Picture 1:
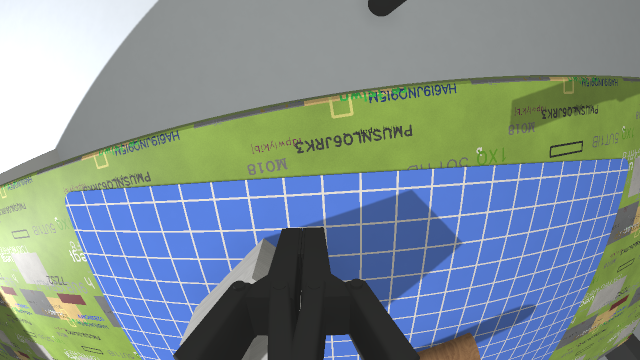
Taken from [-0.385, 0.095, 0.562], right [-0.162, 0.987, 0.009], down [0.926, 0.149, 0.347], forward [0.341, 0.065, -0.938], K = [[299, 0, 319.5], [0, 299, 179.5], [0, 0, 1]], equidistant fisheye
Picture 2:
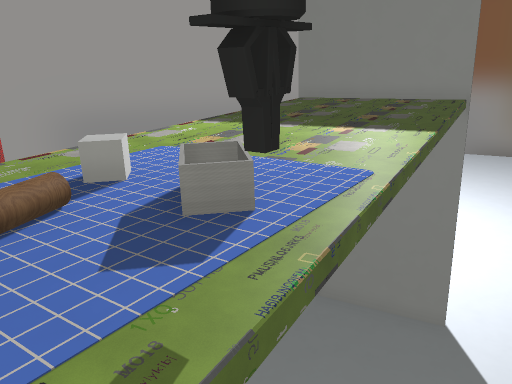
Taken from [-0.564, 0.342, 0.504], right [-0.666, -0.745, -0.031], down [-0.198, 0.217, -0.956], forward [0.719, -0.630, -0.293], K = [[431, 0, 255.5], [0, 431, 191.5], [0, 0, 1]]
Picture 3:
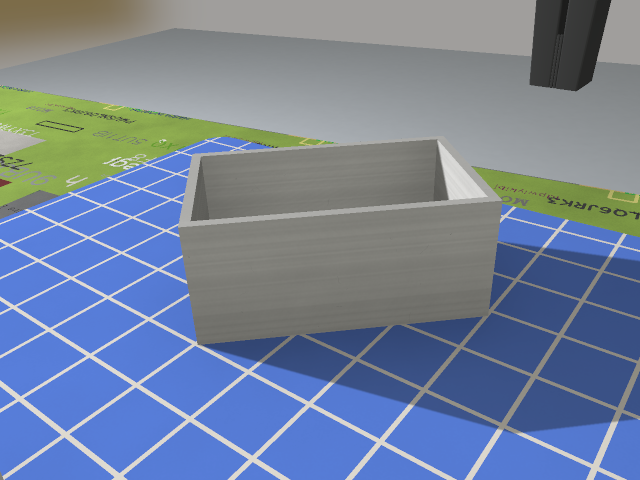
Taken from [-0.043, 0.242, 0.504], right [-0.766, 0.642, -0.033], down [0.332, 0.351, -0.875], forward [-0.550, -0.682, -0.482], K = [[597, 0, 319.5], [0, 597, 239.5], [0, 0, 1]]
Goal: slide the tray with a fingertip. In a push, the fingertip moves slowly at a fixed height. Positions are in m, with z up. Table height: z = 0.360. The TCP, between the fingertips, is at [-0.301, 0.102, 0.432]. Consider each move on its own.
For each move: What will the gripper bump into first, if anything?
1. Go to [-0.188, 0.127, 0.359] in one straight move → The tray
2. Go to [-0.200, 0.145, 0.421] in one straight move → Nothing
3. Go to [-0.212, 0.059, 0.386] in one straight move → The tray
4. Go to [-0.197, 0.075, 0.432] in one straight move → Nothing
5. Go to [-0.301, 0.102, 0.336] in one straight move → The table
